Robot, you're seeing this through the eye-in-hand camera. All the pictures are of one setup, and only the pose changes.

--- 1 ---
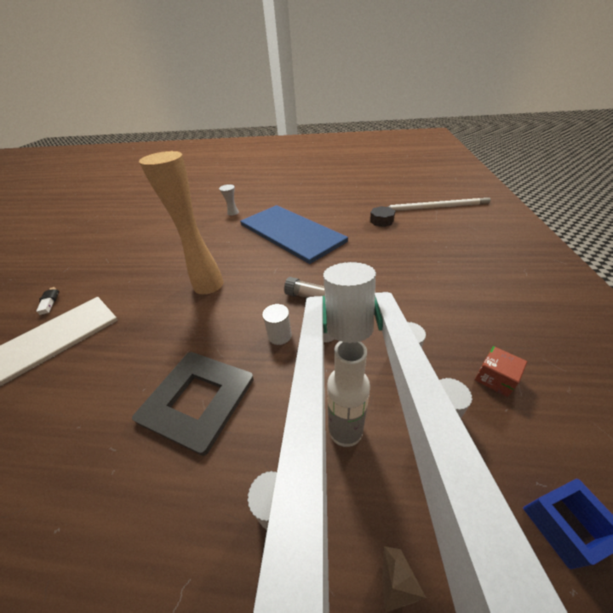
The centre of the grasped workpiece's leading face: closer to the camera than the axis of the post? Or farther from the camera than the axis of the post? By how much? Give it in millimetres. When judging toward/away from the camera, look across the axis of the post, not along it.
Farther, 4 mm
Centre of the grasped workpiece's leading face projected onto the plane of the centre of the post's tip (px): (349, 342)

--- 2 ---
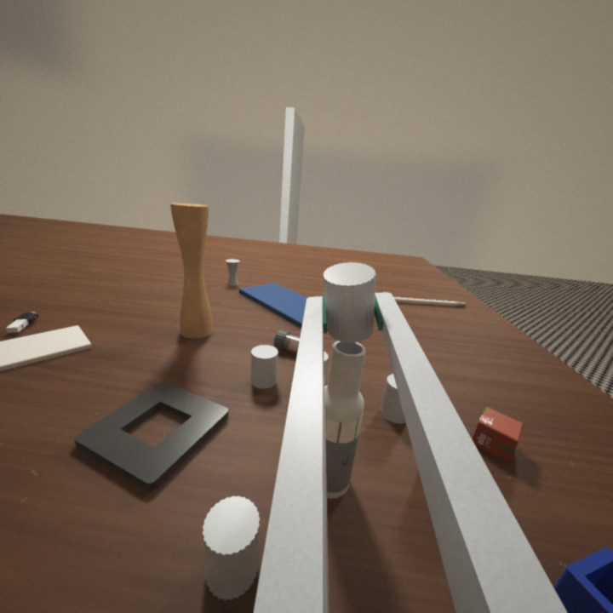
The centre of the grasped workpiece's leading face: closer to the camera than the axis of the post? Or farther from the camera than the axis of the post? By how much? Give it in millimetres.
Farther, 3 mm
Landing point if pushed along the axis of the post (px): (347, 343)

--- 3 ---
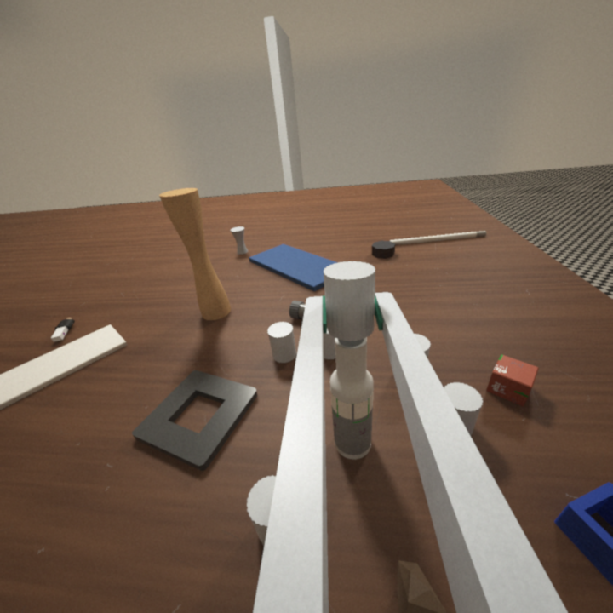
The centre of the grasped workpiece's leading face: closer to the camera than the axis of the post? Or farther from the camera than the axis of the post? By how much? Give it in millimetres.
Closer, 2 mm
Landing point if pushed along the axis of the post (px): (350, 341)

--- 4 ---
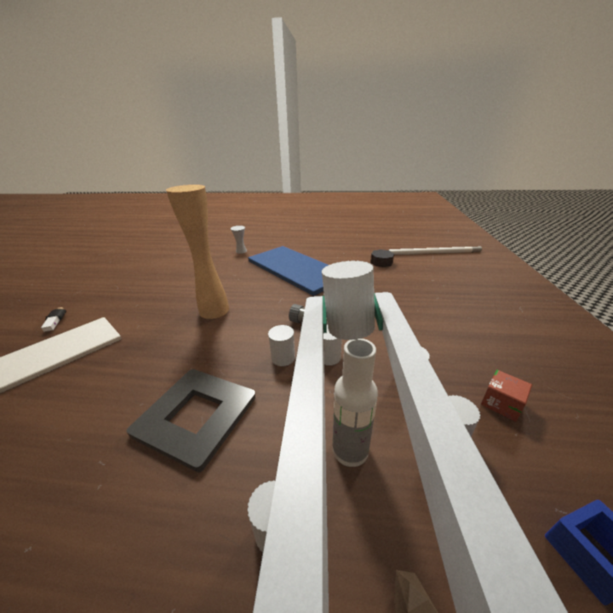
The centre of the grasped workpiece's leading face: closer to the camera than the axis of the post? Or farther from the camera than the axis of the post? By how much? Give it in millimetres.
Closer, 2 mm
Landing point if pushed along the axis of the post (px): (349, 349)

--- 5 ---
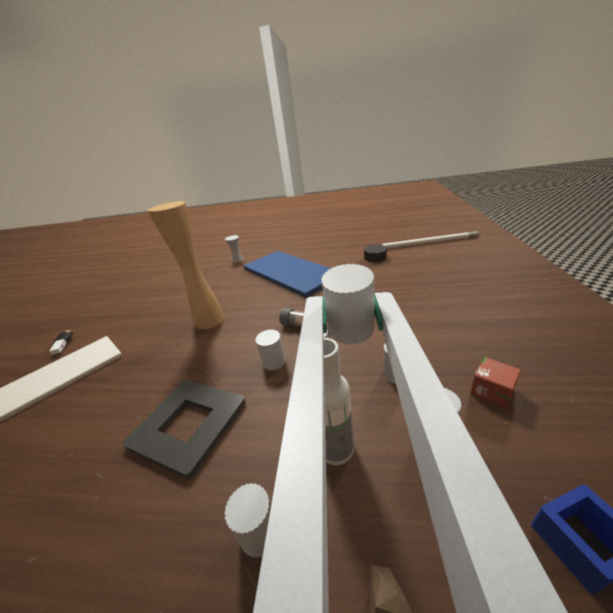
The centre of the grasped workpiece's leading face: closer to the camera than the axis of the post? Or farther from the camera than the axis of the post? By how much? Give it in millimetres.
0 mm
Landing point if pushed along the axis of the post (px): (352, 345)
